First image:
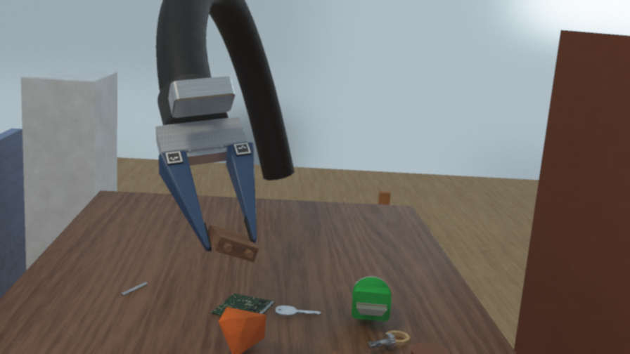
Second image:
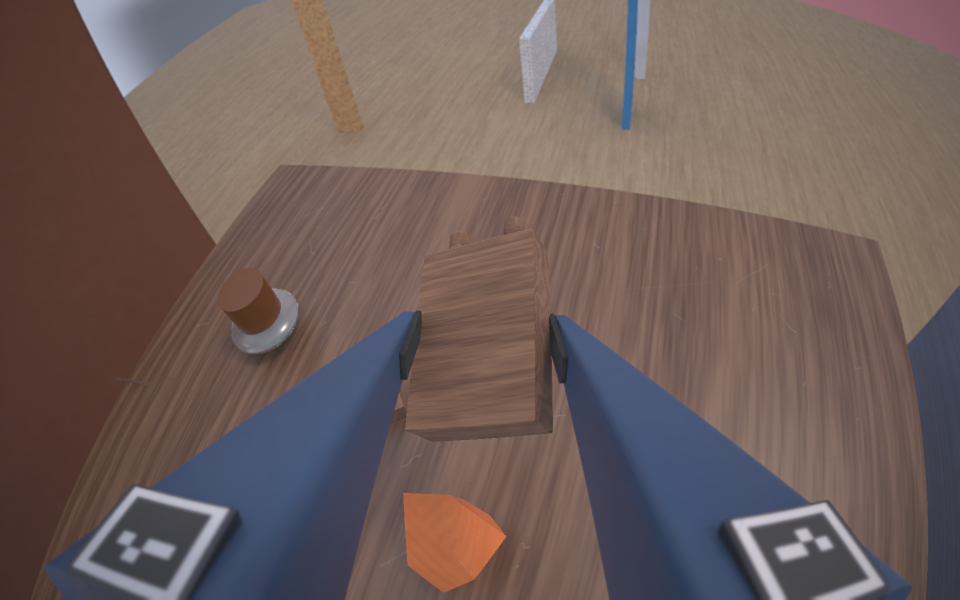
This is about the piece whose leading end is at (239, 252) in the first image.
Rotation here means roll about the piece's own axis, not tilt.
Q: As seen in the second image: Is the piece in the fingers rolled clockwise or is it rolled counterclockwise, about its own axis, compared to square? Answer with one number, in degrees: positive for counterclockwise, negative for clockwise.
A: +26.2
